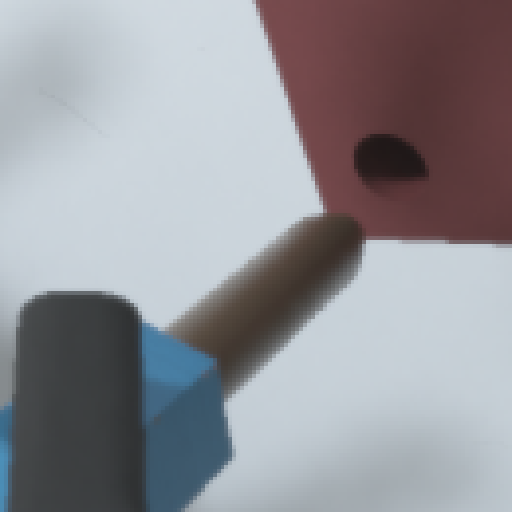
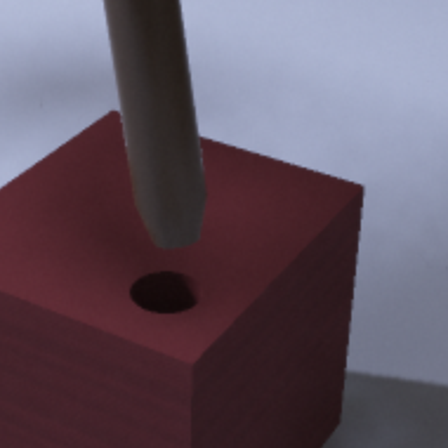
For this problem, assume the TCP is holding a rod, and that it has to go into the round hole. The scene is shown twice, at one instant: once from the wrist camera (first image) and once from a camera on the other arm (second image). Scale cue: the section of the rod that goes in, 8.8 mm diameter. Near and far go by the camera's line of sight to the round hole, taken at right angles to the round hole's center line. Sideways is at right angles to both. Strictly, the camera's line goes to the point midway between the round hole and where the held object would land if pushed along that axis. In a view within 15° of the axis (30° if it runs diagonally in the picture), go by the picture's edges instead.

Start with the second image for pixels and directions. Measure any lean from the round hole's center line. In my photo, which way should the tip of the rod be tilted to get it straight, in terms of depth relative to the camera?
Away from the camera

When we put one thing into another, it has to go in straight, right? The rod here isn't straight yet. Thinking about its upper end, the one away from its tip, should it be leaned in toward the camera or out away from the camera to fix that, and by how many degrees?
In toward the camera, 15 degrees.

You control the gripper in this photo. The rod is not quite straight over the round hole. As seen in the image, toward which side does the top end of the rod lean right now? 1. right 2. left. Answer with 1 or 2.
2

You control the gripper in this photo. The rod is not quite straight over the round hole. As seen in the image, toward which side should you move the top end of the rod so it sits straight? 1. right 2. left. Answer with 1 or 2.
1

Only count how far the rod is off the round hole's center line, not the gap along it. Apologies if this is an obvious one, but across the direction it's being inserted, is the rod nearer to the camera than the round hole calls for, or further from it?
nearer

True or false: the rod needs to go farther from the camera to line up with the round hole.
True

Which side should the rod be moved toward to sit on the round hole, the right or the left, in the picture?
left

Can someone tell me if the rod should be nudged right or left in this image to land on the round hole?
It should be nudged left.
